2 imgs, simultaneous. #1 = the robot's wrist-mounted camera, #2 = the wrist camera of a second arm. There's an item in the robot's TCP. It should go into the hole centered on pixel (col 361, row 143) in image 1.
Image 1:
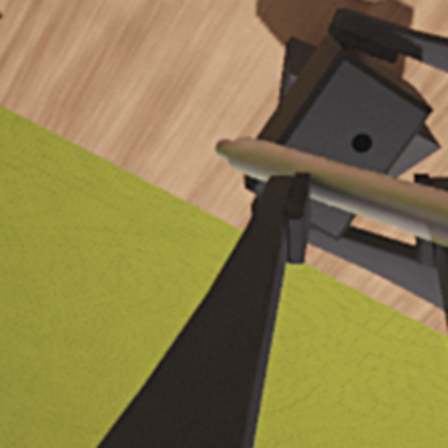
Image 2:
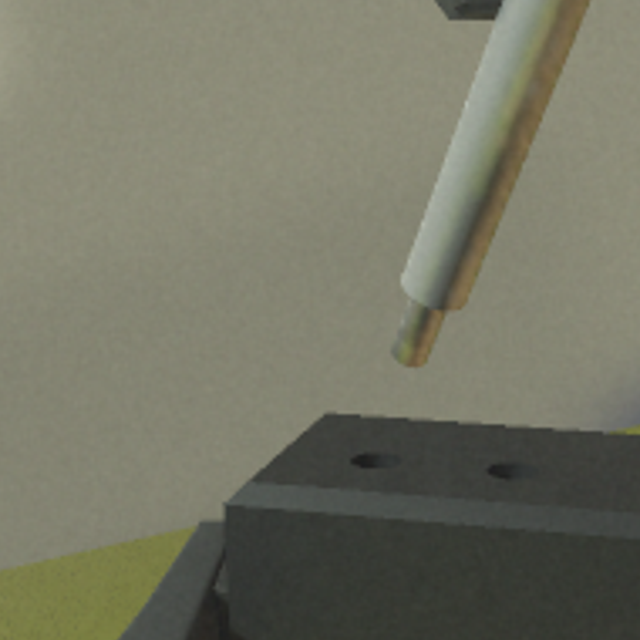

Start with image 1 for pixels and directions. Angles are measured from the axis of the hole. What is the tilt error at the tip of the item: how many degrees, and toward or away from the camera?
4° away from the camera
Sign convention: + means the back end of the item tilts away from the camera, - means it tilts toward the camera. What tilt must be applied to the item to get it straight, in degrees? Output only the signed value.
+4
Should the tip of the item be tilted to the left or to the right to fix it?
The tip should be tilted to the right.
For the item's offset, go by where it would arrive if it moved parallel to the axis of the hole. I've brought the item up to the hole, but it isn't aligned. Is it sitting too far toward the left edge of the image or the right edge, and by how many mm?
The left edge, 25.7 mm
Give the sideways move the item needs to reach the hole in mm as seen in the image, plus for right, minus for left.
+25.7 mm
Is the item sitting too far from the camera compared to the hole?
No
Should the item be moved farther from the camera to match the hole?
Yes
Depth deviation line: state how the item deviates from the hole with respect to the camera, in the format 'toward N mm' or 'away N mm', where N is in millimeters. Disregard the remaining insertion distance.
toward 6.3 mm
